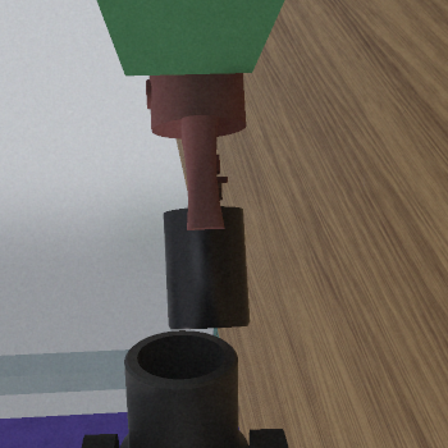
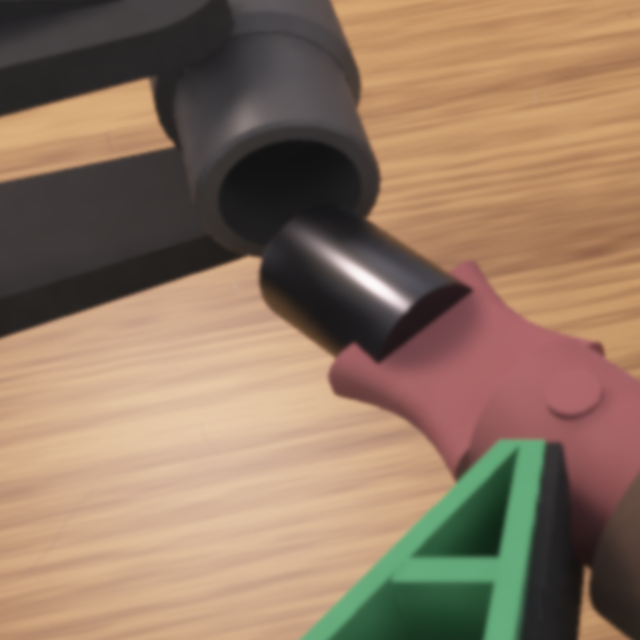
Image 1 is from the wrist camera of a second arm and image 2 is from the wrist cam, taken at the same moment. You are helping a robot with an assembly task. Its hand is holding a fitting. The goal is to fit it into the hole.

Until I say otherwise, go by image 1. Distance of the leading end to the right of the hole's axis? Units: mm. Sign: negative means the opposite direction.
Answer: 4.0
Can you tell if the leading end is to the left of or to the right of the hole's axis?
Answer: Right
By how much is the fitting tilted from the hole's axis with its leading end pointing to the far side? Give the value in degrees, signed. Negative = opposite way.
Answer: -26
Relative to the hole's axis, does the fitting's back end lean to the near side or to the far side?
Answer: Far side
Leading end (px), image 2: (311, 258)
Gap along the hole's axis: 4.3 mm
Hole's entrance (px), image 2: (291, 194)
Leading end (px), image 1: (209, 327)
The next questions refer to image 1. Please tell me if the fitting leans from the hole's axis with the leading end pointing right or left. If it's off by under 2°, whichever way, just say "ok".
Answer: ok
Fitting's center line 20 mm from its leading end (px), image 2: (467, 368)
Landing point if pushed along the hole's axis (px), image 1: (210, 355)
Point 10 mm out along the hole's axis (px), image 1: (178, 289)
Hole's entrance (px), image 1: (180, 356)
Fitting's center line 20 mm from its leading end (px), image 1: (201, 182)
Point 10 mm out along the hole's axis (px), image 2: (314, 270)
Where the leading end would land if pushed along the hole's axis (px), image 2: (302, 227)
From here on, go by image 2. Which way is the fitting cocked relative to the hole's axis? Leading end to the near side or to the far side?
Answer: Far side
